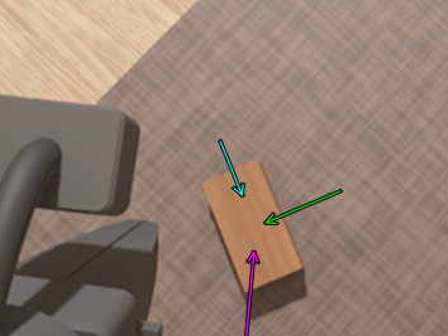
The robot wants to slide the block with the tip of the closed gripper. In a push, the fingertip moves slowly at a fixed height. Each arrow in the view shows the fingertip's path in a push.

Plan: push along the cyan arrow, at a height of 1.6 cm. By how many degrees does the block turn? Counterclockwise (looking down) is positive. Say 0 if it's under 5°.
0
